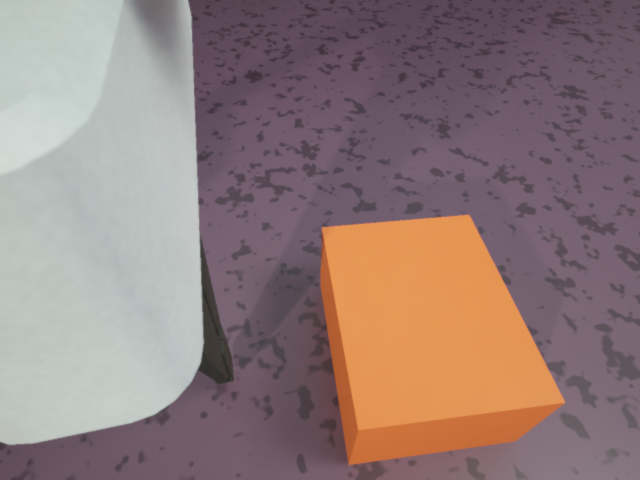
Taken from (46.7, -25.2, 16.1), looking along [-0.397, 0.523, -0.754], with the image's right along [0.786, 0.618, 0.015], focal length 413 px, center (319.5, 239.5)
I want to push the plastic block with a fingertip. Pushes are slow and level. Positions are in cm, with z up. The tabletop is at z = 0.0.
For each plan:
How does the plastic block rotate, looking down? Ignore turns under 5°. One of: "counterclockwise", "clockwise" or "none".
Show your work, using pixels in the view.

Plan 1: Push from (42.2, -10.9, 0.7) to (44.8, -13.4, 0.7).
Center of mass: (414, 329)
Path: (419, 231) to (443, 291)
Looking along the push, its line passes 2.2 cm left of the center of mass.
Pushing on the left turns it clockwise.
Answer: clockwise
